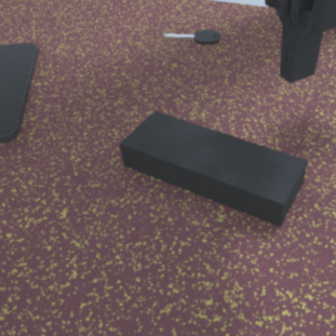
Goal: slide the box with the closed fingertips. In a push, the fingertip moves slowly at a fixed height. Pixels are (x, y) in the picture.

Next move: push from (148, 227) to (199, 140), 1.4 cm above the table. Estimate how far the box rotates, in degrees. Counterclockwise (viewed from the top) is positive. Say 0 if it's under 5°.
-38
